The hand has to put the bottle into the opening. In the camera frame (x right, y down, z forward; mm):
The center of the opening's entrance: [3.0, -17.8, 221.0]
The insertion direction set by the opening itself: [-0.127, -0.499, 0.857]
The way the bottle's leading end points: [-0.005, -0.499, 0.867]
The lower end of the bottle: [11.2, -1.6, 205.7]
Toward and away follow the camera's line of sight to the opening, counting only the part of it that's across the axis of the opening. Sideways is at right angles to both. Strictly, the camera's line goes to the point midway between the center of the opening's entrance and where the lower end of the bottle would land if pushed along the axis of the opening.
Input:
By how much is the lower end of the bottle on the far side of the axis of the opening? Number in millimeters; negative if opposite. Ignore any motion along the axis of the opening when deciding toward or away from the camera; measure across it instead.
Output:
7.7

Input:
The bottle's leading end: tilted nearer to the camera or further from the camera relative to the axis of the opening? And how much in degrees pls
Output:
Further, 2.4 deg

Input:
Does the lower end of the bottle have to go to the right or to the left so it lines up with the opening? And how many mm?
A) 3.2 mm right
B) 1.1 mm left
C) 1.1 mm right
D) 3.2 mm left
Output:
D

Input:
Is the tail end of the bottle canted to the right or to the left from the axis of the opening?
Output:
Left
